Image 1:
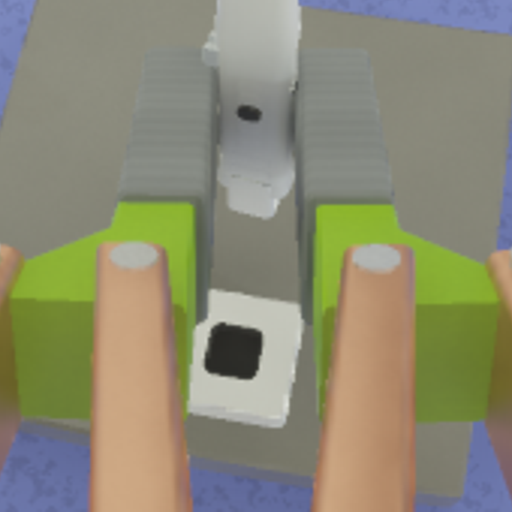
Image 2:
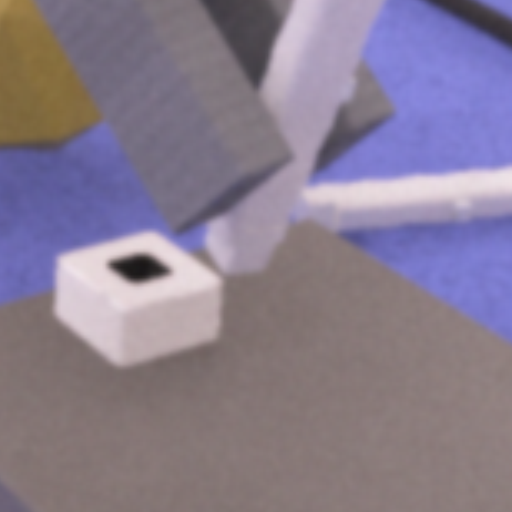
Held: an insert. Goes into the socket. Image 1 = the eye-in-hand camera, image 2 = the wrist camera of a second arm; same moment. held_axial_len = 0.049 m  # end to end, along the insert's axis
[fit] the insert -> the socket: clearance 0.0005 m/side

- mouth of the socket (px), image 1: (233, 351)
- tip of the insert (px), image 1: (256, 197)
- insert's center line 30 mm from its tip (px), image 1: (257, 53)
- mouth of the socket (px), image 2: (139, 267)
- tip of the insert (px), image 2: (234, 255)
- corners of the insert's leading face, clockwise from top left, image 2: (201, 240), (244, 235), (268, 270), (224, 276)
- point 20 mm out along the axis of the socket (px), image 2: (147, 140)
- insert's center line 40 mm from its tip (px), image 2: (332, 16)
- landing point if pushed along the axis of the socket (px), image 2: (228, 331)
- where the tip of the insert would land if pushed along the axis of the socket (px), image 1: (258, 221)

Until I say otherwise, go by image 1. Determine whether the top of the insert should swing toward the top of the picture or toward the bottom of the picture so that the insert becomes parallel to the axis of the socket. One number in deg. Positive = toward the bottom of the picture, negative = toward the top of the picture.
18

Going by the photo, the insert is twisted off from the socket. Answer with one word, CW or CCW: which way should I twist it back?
CCW

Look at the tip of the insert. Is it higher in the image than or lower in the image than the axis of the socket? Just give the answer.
higher

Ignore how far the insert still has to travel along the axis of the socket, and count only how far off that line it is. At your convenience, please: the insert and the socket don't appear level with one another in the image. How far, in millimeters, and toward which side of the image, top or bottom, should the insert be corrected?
Toward the bottom, 20.0 mm

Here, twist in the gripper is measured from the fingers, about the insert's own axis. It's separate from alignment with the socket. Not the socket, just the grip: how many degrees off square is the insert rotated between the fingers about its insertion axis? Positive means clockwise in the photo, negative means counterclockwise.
17°

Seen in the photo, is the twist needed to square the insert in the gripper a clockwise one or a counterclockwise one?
It's a counterclockwise twist.

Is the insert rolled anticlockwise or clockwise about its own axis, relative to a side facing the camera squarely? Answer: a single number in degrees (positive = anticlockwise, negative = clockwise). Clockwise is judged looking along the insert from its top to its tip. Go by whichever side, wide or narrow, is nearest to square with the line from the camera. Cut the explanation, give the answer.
-17

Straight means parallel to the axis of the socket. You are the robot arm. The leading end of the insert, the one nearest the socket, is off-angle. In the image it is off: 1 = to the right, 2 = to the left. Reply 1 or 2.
2

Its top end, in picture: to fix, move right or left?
left

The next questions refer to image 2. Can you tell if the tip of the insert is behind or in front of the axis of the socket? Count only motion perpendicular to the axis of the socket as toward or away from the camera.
in front
